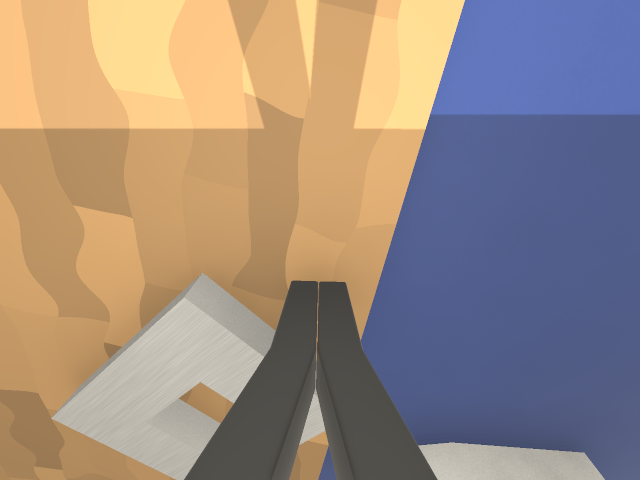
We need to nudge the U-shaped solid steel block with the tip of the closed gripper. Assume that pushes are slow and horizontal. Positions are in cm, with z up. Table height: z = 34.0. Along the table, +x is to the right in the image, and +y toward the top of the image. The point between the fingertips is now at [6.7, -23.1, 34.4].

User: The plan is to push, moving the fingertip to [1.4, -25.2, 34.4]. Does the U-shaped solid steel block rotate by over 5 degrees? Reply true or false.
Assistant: true

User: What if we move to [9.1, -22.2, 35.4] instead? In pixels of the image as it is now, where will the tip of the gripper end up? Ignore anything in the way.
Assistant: [394, 295]

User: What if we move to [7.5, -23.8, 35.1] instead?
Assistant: [341, 330]

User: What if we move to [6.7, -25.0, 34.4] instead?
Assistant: [318, 341]

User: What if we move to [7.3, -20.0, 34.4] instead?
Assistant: [337, 214]
